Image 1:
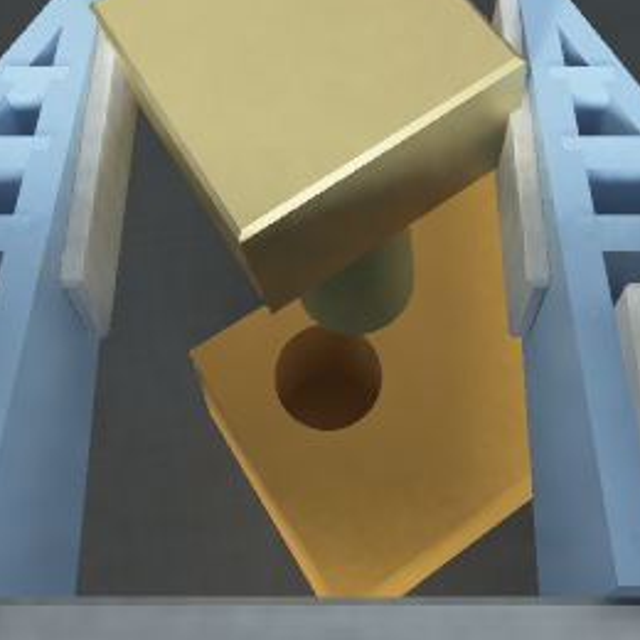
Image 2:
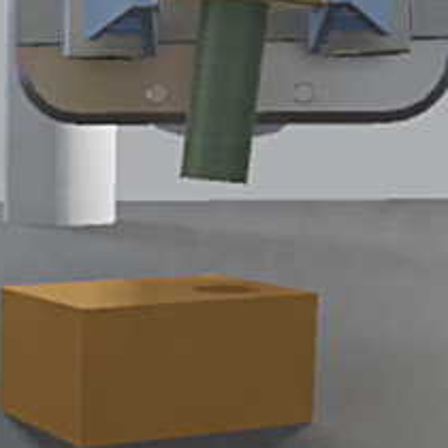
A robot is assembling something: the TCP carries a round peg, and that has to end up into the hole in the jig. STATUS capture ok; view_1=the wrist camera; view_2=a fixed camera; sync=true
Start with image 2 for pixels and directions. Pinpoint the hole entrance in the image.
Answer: (225, 289)

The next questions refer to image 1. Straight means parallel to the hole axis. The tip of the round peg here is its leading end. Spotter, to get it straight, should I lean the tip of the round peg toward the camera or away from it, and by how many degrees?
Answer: Toward the camera, 3°

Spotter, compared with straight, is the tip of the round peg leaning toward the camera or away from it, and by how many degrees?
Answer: Away from the camera, 3°

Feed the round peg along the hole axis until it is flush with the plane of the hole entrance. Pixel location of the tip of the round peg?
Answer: (353, 345)

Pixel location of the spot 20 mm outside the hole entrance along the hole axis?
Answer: (326, 319)

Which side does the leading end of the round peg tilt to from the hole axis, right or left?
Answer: Right

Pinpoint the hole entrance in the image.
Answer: (328, 375)

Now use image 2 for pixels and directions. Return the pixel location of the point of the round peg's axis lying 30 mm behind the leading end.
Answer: (231, 33)

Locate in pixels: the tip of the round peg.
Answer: (213, 181)

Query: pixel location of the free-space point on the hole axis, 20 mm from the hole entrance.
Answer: (228, 194)

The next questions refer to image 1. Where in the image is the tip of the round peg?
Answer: (355, 276)

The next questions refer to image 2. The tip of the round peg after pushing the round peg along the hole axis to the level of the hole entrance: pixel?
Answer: (210, 291)

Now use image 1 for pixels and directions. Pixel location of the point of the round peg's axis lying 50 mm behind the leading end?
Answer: (300, 43)

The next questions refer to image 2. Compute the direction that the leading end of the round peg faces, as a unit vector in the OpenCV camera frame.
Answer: [-0.09, 0.99, 0.12]

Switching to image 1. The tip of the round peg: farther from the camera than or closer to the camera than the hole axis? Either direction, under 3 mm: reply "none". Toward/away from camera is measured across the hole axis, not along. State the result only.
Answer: Farther

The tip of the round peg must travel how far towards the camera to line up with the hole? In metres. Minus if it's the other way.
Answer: 0.0041

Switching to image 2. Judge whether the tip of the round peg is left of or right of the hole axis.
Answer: Left

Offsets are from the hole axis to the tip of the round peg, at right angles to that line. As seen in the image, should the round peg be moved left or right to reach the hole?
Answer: Right
